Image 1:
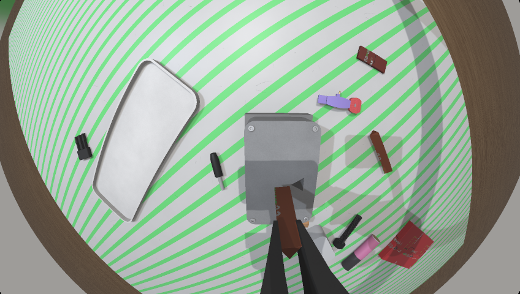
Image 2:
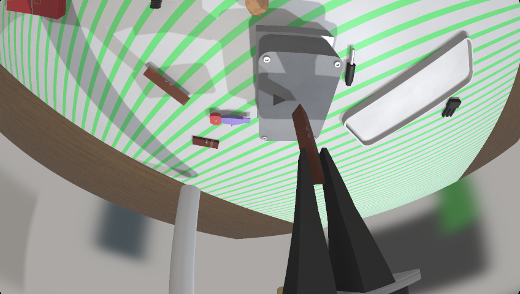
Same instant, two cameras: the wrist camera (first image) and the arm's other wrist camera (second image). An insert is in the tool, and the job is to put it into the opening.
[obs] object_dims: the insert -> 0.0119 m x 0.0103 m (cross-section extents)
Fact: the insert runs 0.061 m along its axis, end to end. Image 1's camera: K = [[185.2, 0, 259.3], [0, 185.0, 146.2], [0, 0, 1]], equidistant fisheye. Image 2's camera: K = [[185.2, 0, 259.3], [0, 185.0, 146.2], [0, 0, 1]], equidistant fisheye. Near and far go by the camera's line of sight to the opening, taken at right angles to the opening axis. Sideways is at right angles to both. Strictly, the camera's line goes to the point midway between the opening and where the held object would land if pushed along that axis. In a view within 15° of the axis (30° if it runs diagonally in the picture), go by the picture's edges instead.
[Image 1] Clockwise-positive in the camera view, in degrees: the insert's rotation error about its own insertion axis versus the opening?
25°
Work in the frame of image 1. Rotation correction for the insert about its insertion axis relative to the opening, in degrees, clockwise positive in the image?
-25
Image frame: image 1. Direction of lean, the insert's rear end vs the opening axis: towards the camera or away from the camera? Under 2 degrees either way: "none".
away
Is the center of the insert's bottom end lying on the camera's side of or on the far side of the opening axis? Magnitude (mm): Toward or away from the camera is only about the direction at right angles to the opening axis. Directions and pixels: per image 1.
camera's side, 6.0 mm
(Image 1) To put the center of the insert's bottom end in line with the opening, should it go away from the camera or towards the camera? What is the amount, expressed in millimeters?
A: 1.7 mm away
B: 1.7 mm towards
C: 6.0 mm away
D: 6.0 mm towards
C
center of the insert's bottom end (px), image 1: (282, 190)
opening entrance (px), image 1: (299, 184)
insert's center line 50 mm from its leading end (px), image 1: (288, 237)
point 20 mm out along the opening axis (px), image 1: (304, 196)
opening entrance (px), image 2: (277, 100)
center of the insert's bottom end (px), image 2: (299, 110)
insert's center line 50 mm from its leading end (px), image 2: (314, 165)
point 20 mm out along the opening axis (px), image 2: (279, 118)
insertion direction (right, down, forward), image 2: [0.00, -0.81, 0.58]
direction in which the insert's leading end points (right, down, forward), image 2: [-0.03, -0.77, 0.64]
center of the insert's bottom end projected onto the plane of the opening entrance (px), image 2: (297, 101)
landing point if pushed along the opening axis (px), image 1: (280, 184)
